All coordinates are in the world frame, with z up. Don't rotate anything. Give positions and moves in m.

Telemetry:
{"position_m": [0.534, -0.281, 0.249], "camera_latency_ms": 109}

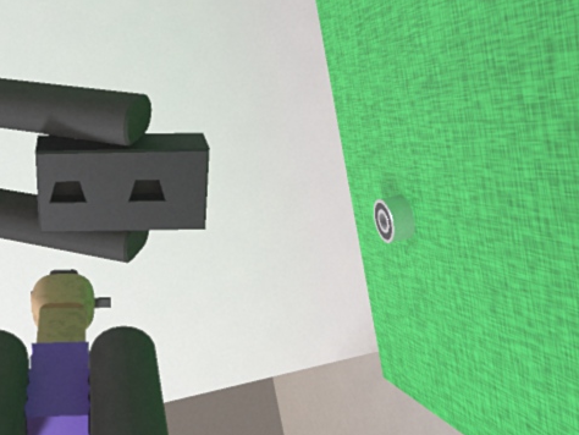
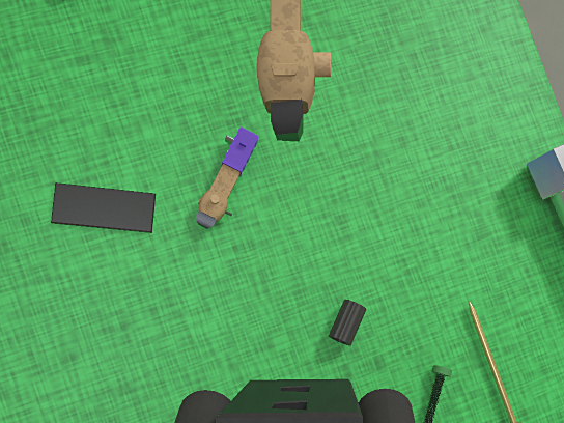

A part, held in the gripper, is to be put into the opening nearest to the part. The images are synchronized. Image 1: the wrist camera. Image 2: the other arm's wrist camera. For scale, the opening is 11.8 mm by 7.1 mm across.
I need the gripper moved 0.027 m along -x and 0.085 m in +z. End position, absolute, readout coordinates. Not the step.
[0.507, -0.281, 0.334]
